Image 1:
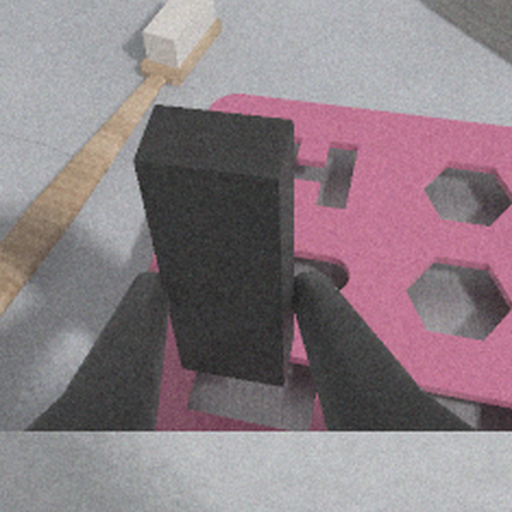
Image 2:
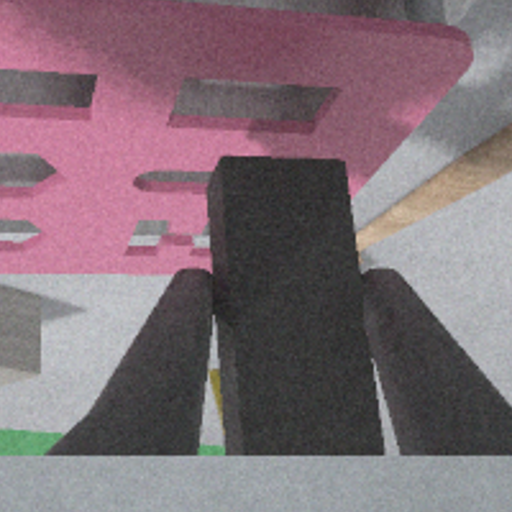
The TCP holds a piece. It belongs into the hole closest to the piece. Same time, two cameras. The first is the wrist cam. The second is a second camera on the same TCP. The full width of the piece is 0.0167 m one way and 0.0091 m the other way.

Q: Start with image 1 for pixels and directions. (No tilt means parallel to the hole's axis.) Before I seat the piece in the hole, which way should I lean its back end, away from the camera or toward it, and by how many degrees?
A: Away from the camera, by 2 degrees.
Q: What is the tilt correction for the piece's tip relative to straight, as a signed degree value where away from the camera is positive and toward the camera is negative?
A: -2°
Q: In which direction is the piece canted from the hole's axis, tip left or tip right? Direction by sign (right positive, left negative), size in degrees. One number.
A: +1
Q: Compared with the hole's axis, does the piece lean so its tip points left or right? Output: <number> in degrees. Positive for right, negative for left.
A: +1
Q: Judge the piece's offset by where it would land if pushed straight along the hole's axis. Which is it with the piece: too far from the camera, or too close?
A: Too far from the camera, 0.8 mm.
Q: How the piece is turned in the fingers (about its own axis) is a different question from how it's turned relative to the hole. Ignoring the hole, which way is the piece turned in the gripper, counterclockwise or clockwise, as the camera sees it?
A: It's turned clockwise in the gripper.
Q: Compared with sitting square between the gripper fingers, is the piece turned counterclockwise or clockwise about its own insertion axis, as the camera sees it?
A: Clockwise
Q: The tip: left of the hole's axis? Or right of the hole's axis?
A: left
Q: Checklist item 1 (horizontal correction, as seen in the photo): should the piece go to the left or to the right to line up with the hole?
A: Right
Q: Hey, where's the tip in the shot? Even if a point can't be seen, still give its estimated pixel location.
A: (238, 355)
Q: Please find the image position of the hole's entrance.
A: (253, 385)
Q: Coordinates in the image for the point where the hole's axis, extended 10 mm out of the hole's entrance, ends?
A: (251, 355)
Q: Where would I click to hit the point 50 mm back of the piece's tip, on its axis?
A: (215, 150)
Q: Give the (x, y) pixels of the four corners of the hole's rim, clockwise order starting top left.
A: (204, 339), (322, 362), (308, 434), (183, 408)
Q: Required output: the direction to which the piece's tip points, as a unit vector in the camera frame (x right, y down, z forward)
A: [0.09, 0.60, 0.79]
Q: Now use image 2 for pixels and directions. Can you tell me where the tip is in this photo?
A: (274, 170)
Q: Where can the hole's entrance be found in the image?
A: (252, 108)
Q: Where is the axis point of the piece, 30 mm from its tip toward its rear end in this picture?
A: (297, 394)
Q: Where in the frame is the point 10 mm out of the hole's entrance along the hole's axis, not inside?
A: (258, 175)
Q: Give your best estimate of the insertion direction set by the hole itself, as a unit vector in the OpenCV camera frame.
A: [-0.08, -0.93, 0.37]
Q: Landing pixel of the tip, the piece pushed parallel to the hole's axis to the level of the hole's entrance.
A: (268, 109)
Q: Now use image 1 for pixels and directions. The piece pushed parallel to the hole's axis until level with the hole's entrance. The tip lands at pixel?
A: (241, 381)
